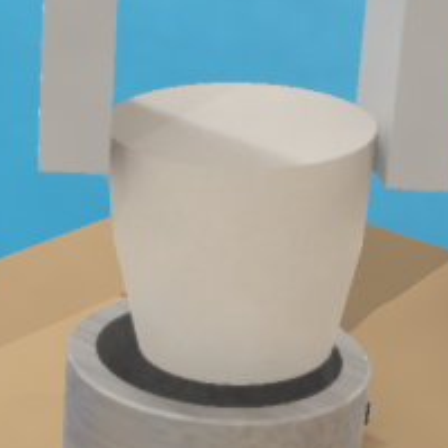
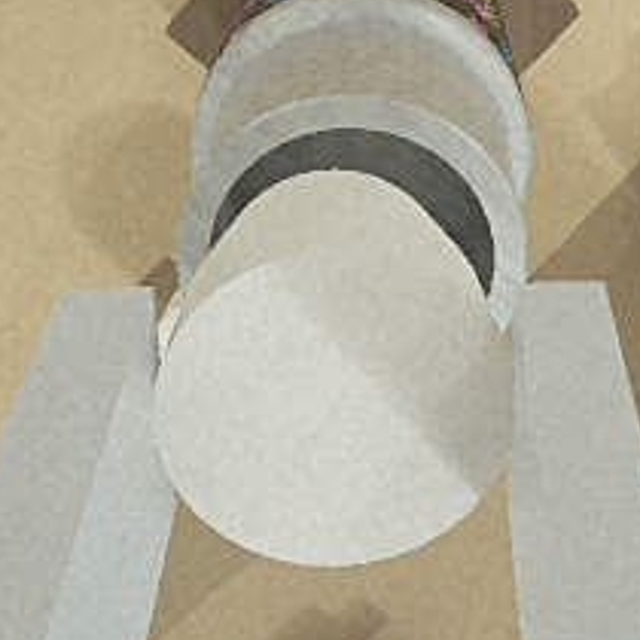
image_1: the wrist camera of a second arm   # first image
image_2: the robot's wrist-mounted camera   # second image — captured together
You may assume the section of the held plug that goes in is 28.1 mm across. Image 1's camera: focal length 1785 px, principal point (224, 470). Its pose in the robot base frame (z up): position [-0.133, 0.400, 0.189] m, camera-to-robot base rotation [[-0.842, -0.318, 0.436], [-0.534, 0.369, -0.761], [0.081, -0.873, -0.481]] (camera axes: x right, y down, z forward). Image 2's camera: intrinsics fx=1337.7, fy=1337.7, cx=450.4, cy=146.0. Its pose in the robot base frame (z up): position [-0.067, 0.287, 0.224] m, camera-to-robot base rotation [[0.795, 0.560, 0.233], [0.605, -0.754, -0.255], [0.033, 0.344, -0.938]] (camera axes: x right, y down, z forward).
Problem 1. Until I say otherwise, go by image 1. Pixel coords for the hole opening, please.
(219, 351)

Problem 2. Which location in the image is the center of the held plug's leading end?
(235, 342)

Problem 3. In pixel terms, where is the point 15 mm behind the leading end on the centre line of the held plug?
(238, 220)

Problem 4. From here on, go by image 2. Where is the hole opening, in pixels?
(352, 262)

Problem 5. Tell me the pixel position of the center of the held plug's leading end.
(333, 274)

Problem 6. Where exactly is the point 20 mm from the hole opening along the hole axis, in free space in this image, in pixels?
(344, 361)

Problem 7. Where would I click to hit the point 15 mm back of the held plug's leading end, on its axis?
(335, 347)

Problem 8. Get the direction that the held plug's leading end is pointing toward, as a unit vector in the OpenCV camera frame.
[-0.10, -0.35, 0.93]

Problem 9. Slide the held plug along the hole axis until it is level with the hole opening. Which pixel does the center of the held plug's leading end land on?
(333, 270)

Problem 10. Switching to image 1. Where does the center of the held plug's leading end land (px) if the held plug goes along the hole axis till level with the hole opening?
(234, 348)

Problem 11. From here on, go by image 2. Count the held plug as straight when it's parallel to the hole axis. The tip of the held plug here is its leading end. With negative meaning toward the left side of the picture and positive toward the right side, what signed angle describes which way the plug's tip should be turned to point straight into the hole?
+4°

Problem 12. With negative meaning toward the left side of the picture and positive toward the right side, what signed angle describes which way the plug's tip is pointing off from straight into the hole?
-4°

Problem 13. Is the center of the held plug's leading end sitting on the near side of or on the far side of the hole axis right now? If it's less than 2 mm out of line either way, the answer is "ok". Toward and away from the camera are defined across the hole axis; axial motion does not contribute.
ok

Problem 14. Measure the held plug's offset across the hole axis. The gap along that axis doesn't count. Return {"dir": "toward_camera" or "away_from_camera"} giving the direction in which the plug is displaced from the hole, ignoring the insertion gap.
{"dir": "away_from_camera"}
